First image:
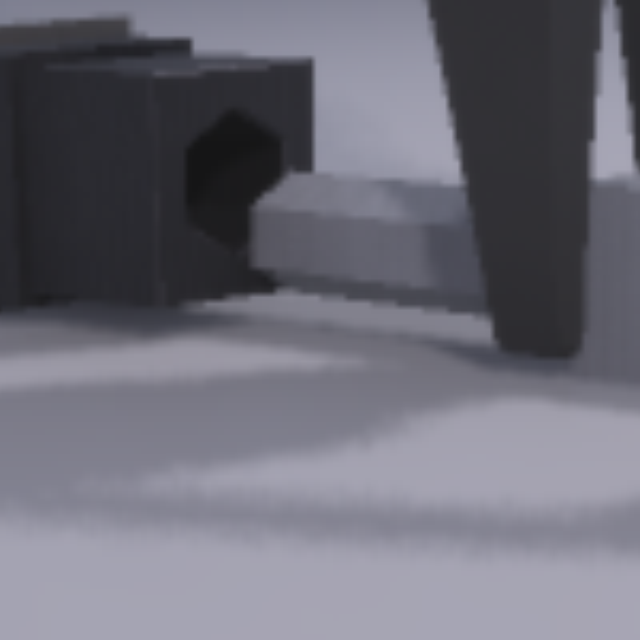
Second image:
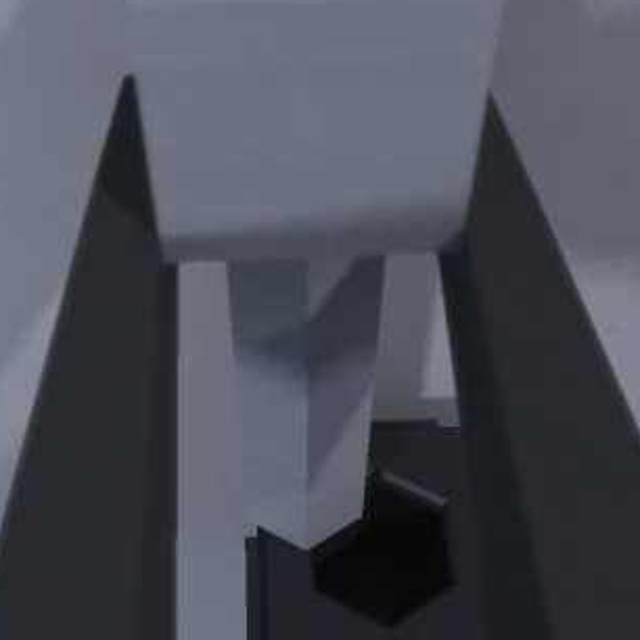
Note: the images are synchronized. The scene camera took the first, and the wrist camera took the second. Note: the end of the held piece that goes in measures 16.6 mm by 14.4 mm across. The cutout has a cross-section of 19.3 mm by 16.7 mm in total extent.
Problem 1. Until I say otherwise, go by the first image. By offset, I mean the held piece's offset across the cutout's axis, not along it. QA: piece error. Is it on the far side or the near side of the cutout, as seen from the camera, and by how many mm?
Far side, 10 mm
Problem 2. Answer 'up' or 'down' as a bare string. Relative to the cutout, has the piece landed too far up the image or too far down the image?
down
